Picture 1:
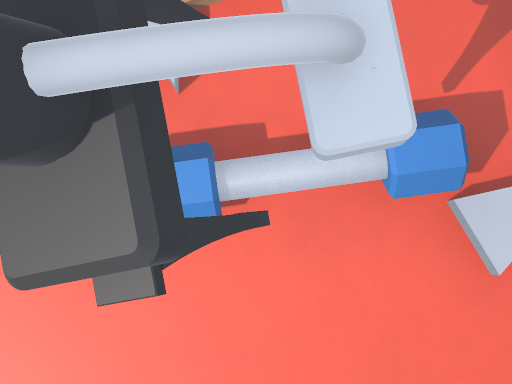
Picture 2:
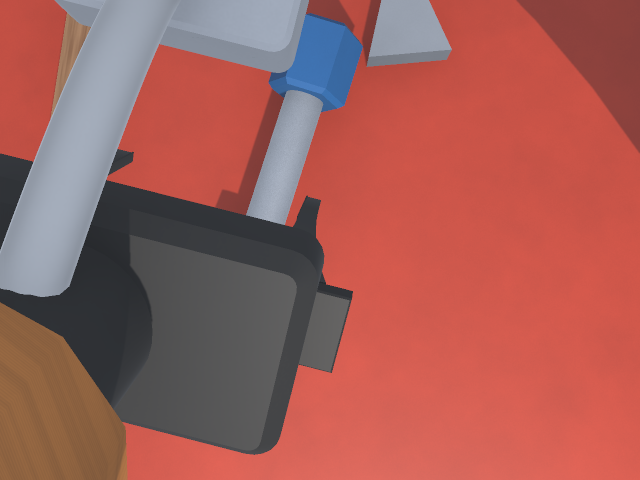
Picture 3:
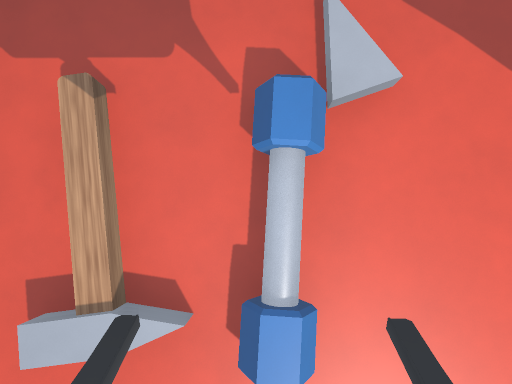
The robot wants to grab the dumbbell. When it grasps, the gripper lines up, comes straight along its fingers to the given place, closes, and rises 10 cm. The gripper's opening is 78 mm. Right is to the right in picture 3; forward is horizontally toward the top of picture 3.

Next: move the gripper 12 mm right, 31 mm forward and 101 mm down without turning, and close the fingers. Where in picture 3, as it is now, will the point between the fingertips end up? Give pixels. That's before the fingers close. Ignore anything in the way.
(280, 222)

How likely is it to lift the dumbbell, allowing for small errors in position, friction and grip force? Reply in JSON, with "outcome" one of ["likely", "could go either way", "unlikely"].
{"outcome": "unlikely"}
